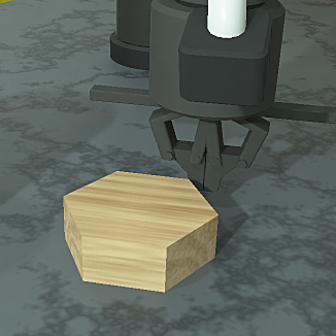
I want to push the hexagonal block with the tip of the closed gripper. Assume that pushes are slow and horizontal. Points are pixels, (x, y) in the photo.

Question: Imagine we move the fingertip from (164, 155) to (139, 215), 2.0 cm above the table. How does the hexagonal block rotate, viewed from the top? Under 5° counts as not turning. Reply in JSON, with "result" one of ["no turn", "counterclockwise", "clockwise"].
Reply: {"result": "no turn"}
